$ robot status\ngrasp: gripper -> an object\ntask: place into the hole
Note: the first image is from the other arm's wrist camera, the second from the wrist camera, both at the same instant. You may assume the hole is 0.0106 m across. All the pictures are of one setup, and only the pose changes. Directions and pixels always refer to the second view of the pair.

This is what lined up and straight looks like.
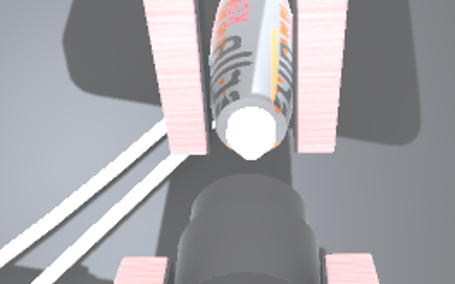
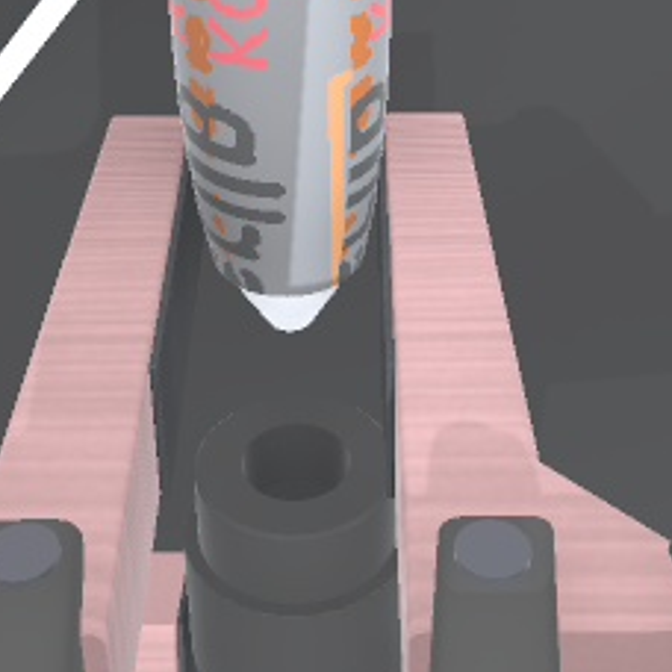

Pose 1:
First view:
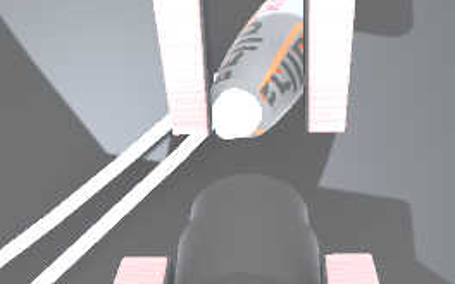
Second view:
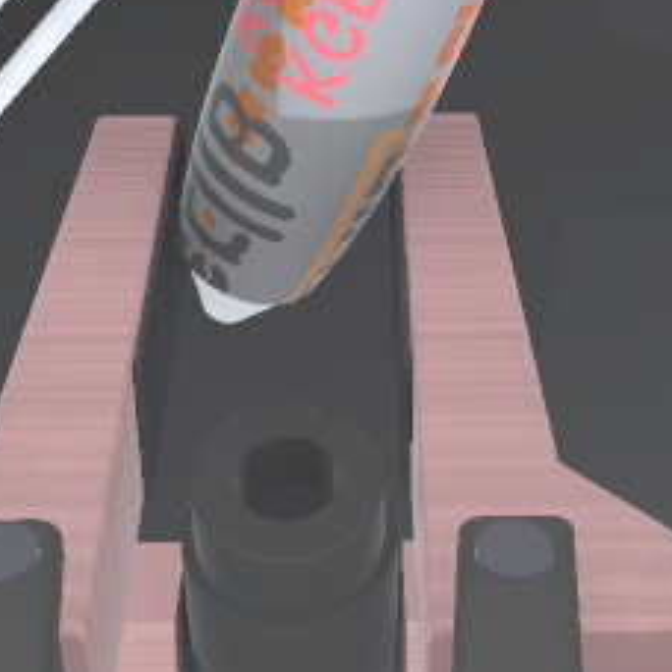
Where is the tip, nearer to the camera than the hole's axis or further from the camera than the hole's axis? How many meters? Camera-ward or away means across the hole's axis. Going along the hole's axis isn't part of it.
0.0006 m further
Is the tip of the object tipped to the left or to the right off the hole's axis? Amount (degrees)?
21° left
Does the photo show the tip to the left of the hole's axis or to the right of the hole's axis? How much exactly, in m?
0.0051 m left
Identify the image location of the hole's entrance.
(286, 478)
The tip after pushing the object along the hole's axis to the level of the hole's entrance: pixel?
(236, 477)
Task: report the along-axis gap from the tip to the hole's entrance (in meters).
0.0244

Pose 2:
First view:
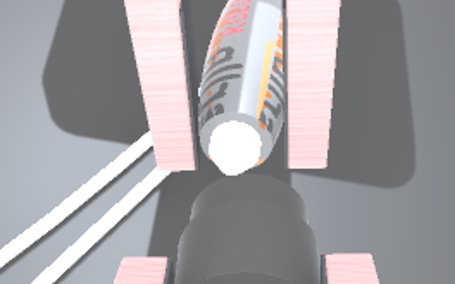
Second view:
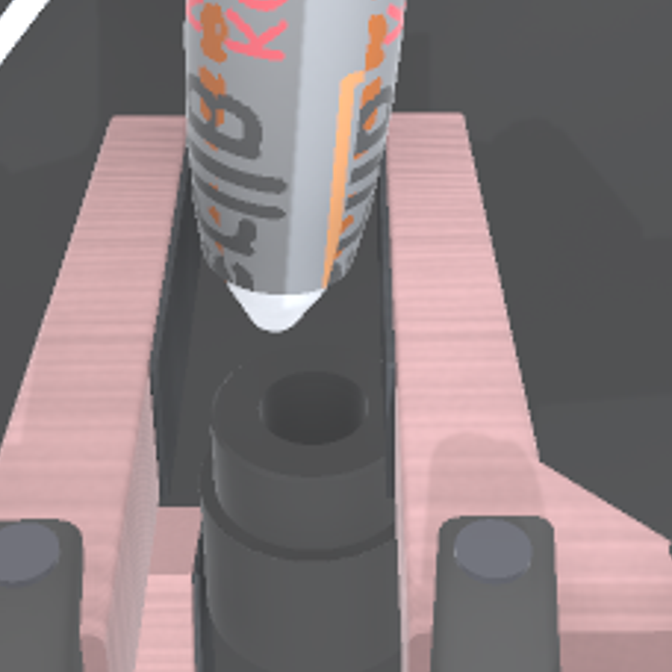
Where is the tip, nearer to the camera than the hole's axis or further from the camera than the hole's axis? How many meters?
0.0011 m nearer
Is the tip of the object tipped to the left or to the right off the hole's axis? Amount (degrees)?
5° left
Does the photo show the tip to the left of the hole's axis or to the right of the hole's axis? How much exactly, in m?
0.0035 m left
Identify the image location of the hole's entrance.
(313, 406)
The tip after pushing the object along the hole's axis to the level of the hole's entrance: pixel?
(277, 415)
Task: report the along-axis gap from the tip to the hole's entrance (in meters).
0.0117
